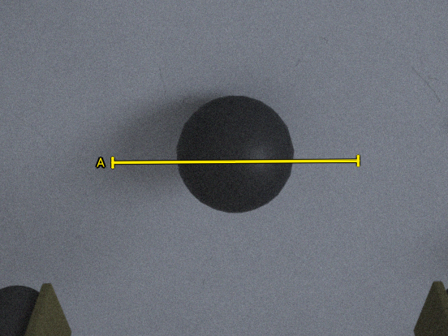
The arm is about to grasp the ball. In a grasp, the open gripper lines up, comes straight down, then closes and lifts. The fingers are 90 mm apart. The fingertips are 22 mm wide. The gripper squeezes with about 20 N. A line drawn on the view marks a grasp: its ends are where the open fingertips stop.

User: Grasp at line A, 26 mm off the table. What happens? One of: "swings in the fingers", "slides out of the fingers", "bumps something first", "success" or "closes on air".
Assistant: success
